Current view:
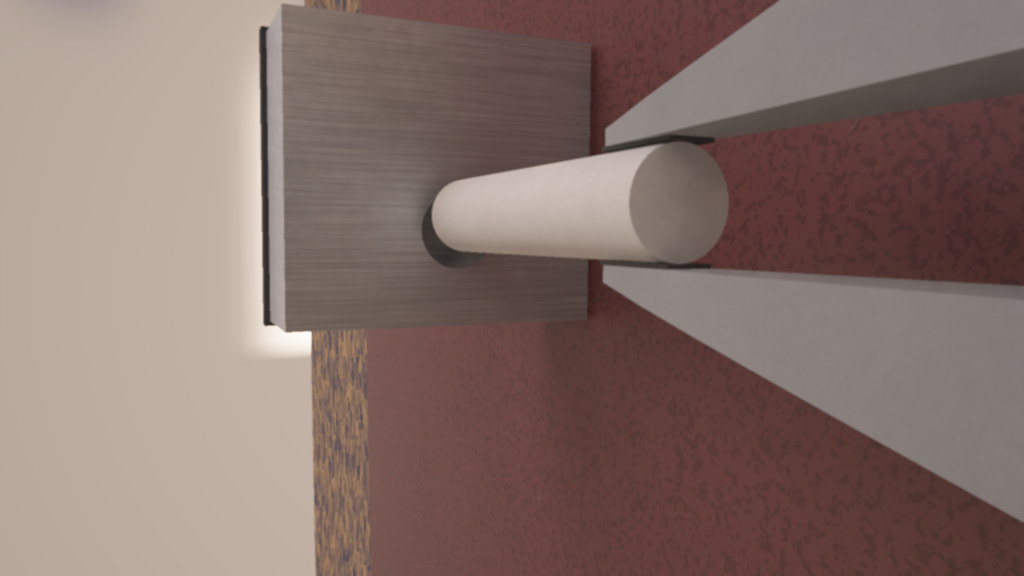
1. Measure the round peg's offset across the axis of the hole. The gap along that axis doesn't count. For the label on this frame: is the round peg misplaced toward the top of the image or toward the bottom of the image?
Top
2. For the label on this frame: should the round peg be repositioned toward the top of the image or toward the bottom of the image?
Bottom
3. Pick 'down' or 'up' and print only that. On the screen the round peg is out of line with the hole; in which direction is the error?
up
